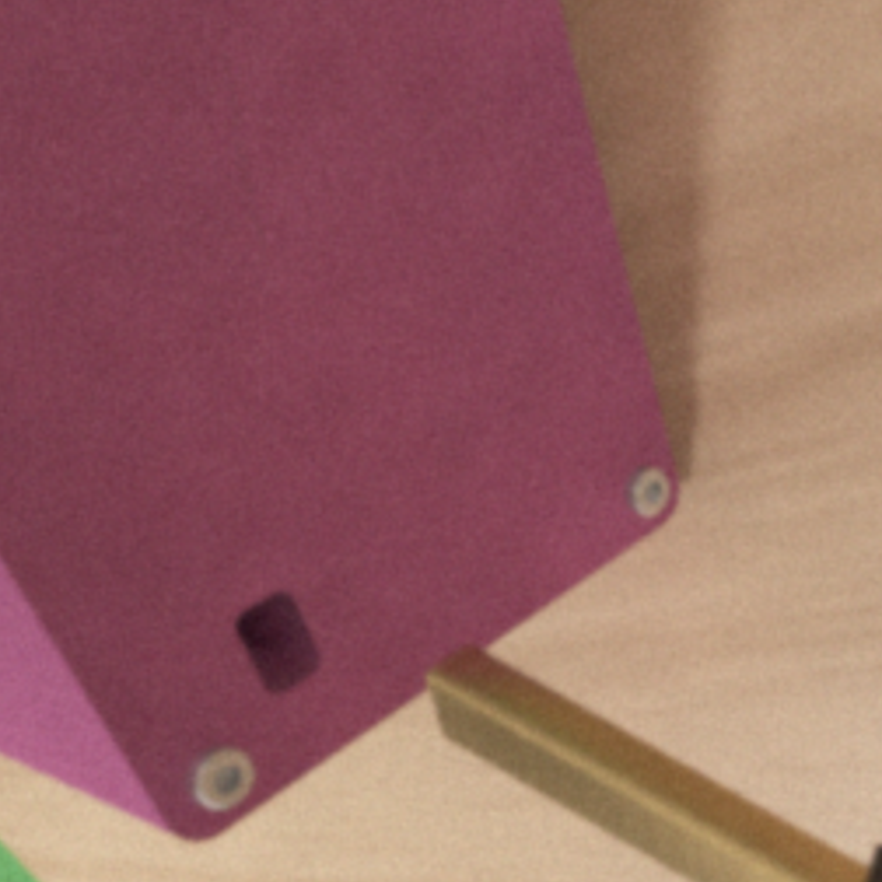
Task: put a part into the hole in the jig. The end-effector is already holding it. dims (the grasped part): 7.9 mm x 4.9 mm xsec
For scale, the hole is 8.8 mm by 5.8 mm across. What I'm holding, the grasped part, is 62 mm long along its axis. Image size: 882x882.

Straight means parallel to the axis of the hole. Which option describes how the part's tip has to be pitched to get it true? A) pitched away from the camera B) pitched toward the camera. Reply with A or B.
A
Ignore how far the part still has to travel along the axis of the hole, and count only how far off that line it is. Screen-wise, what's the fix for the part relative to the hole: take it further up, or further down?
Take it further down on the screen.
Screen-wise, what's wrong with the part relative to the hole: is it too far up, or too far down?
It's too far up on the screen.
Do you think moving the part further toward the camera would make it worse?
Yes
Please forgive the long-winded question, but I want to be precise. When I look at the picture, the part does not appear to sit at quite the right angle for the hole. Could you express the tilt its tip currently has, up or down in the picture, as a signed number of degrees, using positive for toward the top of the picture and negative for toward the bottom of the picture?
+7°
